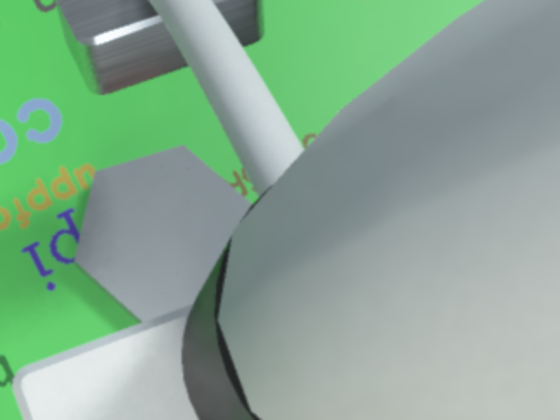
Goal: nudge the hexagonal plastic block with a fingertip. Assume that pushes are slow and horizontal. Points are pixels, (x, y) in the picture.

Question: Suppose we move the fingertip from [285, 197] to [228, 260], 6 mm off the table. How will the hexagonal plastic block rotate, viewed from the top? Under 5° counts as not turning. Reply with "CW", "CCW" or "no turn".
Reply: CW
